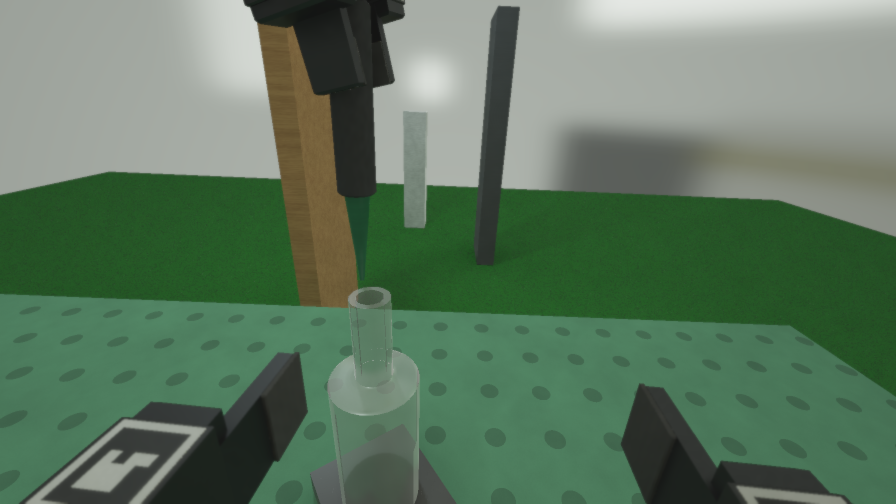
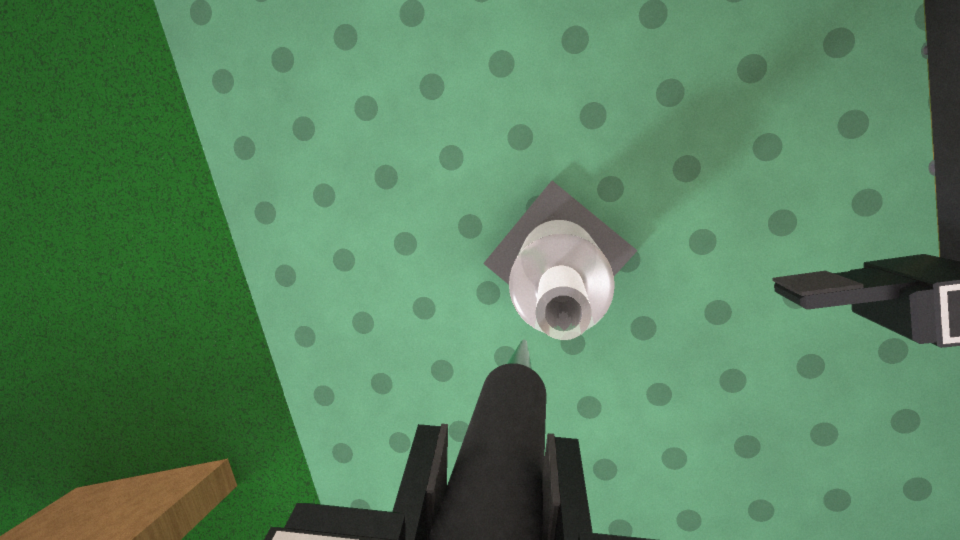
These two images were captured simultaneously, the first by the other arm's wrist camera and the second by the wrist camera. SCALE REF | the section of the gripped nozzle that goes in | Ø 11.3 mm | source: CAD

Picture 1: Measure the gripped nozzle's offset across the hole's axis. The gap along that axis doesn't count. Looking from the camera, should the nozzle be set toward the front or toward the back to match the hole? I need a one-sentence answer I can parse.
It should be set toward the front.

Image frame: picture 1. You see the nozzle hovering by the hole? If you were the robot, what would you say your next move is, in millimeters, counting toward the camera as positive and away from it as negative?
+16.9 mm

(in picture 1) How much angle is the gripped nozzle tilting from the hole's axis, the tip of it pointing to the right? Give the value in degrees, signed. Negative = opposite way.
-0.5

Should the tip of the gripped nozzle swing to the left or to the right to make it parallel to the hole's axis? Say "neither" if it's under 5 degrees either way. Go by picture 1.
neither

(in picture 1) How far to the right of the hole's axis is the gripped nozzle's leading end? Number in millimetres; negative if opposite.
-2.9

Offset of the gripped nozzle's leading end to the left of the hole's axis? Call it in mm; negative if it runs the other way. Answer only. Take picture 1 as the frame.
2.9
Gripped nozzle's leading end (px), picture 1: [362, 279]
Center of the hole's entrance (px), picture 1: [369, 297]
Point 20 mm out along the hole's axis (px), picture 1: [367, 256]
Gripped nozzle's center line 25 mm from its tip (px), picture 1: [359, 231]
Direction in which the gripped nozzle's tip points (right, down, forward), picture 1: [-0.05, 0.91, 0.40]
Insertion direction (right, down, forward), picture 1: [-0.04, 0.91, 0.40]
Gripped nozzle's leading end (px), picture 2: [523, 342]
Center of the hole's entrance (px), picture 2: [563, 313]
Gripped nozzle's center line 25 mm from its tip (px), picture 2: [519, 368]
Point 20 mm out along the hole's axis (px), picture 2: [564, 330]
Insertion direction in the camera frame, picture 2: [0.15, -0.16, 0.98]
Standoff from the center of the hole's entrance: 0.2 mm
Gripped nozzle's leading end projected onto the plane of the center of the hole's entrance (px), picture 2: [523, 342]
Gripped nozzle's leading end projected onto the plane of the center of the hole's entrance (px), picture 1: [362, 279]
